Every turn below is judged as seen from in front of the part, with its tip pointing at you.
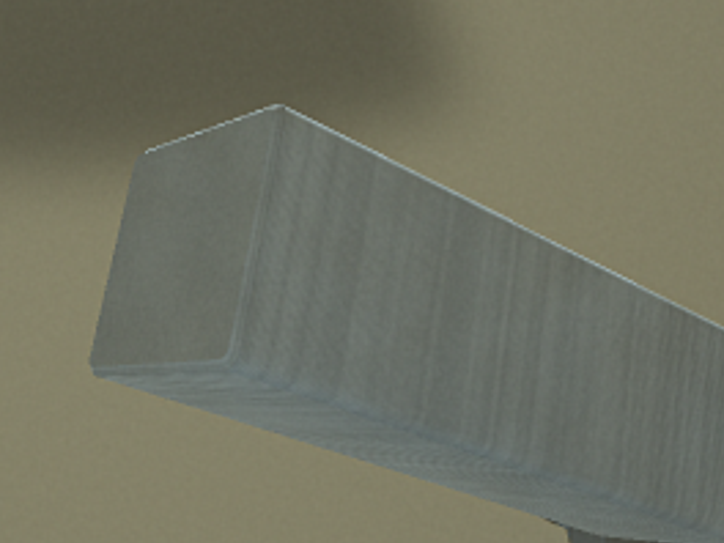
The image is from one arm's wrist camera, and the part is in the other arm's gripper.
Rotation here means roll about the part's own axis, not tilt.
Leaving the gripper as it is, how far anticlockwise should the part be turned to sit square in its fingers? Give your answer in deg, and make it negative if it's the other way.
+16

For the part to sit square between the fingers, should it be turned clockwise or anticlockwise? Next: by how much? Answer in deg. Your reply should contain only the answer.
Anticlockwise, 16 deg
